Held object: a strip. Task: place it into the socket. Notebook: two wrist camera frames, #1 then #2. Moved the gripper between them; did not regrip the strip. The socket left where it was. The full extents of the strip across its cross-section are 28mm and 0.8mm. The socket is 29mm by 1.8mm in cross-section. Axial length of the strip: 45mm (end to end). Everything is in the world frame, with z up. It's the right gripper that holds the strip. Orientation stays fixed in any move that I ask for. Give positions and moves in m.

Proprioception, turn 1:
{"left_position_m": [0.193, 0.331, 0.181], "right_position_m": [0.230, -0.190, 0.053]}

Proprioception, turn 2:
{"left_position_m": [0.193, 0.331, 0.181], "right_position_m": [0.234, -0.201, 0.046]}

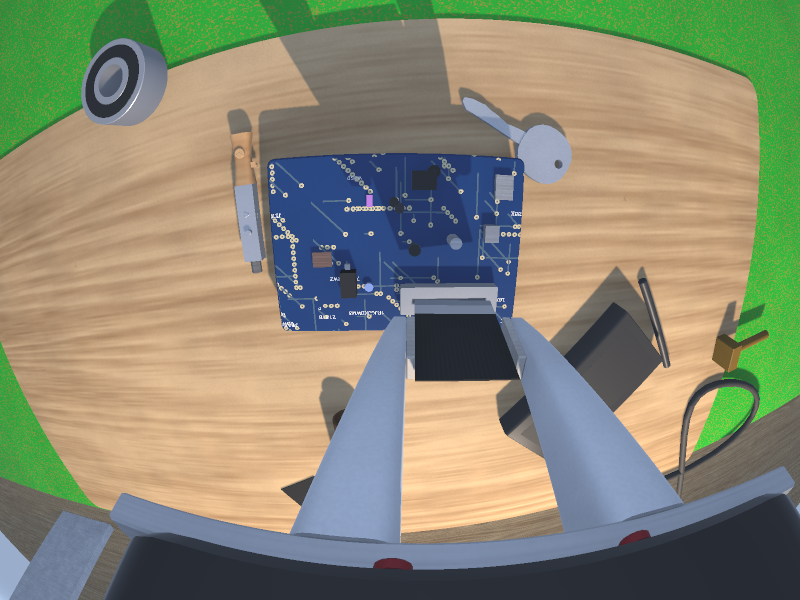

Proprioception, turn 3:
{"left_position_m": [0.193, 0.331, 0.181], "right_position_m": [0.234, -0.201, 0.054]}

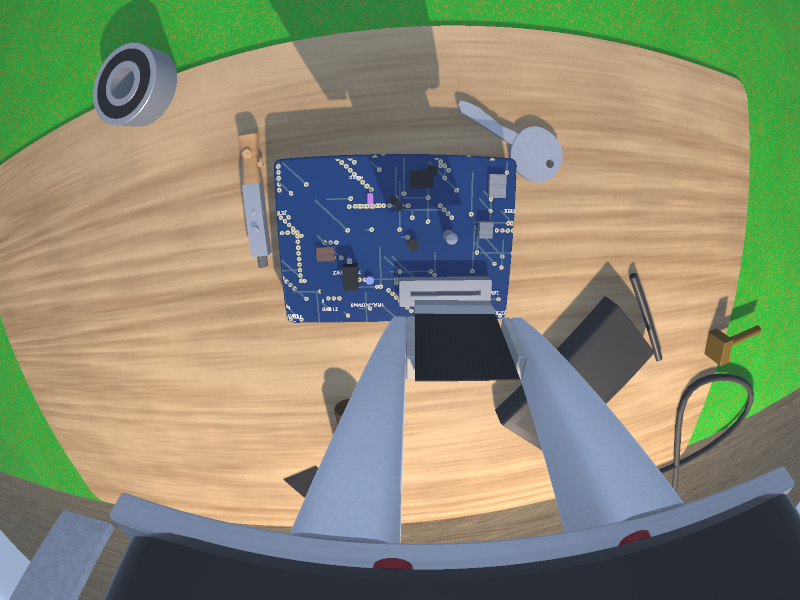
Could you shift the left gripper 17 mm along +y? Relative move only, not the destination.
[0.000, 0.017, 0.000]
